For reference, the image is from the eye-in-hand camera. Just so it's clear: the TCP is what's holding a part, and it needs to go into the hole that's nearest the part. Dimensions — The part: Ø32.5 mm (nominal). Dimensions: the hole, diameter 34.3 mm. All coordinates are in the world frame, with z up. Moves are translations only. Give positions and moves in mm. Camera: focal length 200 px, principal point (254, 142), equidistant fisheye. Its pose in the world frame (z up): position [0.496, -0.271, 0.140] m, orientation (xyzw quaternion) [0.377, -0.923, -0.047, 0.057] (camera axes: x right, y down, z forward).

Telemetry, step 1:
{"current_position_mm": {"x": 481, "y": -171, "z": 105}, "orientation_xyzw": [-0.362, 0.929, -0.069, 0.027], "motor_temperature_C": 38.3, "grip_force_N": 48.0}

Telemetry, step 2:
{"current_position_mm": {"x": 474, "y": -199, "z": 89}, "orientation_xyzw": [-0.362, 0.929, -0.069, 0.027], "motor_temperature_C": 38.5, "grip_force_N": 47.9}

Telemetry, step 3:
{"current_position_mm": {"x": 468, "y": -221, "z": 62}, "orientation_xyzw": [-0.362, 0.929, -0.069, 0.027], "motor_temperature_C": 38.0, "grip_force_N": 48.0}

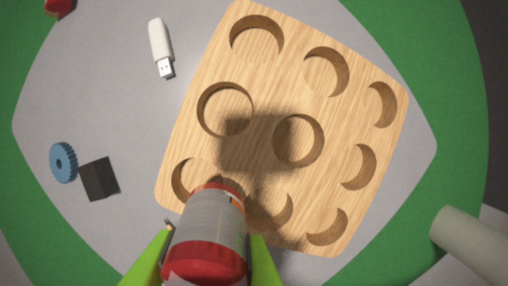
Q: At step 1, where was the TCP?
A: {"x": 481, "y": -171, "z": 105}

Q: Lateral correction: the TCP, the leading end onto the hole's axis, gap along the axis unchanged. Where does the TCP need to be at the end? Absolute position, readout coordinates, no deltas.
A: {"x": 483, "y": -217, "z": 62}

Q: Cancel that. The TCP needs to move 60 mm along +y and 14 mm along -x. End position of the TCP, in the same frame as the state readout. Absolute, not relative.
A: {"x": 454, "y": -161, "z": 62}
